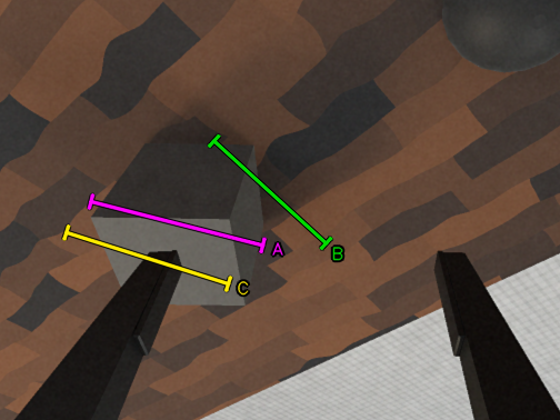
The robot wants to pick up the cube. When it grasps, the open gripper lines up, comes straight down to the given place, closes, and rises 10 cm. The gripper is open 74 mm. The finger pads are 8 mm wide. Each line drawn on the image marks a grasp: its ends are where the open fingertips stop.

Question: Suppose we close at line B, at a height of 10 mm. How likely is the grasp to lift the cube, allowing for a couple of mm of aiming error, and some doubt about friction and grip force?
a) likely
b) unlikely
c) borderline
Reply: b
